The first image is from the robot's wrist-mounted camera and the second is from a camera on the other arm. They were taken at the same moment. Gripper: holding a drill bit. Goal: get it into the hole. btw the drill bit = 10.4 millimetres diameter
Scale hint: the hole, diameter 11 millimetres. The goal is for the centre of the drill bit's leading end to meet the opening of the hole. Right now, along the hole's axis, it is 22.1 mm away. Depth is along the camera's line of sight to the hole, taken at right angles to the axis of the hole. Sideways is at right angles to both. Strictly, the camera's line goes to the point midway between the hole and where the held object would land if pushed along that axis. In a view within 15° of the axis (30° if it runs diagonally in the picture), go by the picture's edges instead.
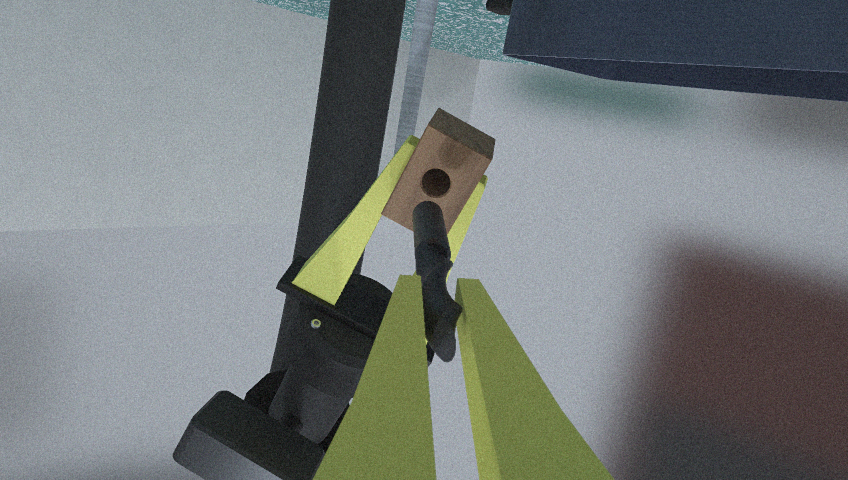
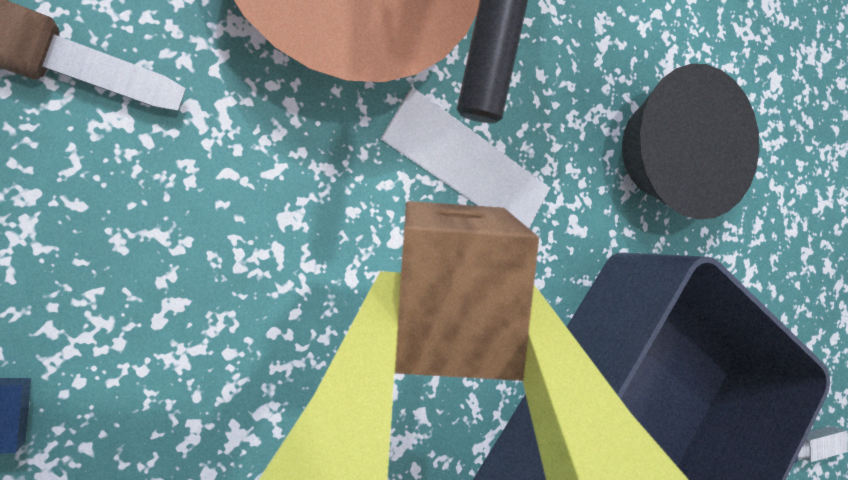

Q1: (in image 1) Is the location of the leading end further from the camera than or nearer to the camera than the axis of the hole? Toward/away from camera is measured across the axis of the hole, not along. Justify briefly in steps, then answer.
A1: Image 1: leading end at (427, 214), hole at (435, 182)
Image 2: leading end at (478, 118), hole at (460, 213)
Let g be the gap along the axis, d the offset away from image 1's camera, and s the offset to the right in image 1
s ≈ 1.4 mm
In image 1 it looks 11.1 mm out along the axis: 0.34 g + 0.94 d - 0.01 s = 11.1
In image 2 it looks 21.4 mm out along the axis: 0.99 g - 0.13 d + 0.03 s = 21.4
Solving: g = 22.1 mm, d = 3.8 mm
Final answer: further
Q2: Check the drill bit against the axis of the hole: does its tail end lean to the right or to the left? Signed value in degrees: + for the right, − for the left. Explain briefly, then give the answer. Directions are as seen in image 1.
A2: Leading end at (427, 214)
50 mm back along its center line: (435, 274)
If it were straight, that would be at (400, 281)
The difference has a component of 29.3 px to the right
At about 3.76 px/mm, that's 29.3 / 3.76 = 7.8 mm
Its tail end leans asin(7.8 / 50) = 9° that way, so its leading end points to the left
Final answer: 9
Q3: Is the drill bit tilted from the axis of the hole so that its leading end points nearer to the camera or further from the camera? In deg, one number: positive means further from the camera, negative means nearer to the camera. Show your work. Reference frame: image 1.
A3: Leading end at (427, 214)
50 mm back along its center line: (435, 274)
If it were straight, that would be at (400, 281)
The difference has a component of 18.5 px nearer to the camera
At about 3.3 px/mm, that's 18.5 / 3.3 = 5.6 mm
Its tail end leans asin(5.6 / 50) = 6° that way, so its leading end points further from the camera
Final answer: 6
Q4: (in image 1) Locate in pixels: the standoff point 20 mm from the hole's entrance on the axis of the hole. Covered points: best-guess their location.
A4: (428, 200)
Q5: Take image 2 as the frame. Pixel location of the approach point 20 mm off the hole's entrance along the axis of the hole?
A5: (467, 127)
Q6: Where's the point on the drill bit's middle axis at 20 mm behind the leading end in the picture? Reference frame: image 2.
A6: (497, 29)
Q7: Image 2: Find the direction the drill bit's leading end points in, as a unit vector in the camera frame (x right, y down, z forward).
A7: [-0.21, 0.98, 0.05]
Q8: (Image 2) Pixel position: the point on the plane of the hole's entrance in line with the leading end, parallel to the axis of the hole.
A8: (469, 216)
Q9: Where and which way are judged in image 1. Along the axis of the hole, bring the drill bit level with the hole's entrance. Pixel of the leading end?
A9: (435, 193)
